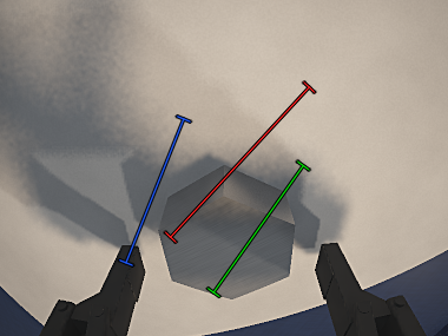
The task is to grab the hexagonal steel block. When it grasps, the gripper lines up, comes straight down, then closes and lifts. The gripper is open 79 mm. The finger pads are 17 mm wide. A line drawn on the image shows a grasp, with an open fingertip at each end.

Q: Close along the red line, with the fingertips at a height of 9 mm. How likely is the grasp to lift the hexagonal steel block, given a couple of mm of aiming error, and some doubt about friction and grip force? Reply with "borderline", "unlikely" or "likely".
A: unlikely
